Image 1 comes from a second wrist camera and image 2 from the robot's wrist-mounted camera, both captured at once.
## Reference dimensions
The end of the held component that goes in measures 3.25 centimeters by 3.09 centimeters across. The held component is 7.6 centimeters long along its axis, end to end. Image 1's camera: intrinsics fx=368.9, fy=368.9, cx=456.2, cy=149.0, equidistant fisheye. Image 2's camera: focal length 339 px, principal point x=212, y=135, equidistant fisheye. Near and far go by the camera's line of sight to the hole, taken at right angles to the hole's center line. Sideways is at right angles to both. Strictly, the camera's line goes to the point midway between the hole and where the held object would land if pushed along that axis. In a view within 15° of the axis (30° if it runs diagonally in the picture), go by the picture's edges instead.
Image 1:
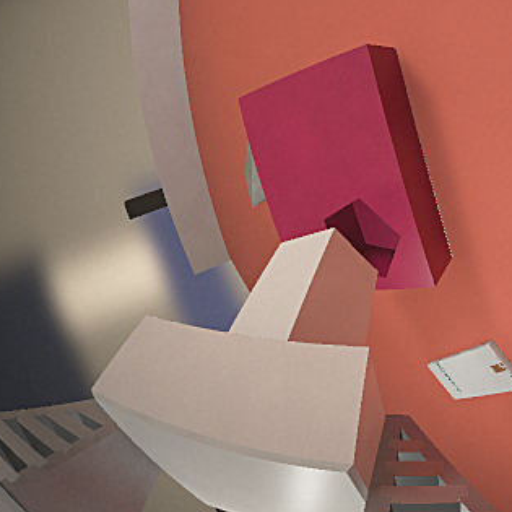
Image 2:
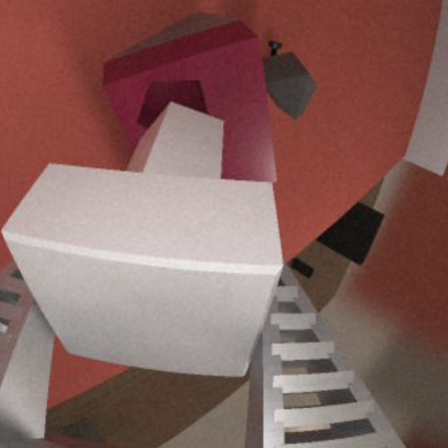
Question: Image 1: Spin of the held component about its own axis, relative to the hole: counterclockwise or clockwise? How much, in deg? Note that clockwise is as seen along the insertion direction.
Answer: clockwise, 16°
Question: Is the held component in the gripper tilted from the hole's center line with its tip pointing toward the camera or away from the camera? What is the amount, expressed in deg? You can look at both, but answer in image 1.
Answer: away, 10°
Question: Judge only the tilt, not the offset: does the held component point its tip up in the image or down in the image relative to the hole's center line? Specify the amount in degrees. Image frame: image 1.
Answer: up, 17°
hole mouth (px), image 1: x=360, y=240
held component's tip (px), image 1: x=326, y=270
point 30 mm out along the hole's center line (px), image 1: x=316, y=278
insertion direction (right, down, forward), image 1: [0.25, -0.20, 0.95]
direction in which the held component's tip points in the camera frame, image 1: [-0.07, -0.31, 0.95]
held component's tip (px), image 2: x=184, y=142
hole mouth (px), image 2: x=174, y=109
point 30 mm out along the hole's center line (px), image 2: x=188, y=152
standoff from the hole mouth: 23.9 mm
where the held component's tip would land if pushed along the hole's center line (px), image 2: x=174, y=109
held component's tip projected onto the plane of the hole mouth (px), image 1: x=360, y=241
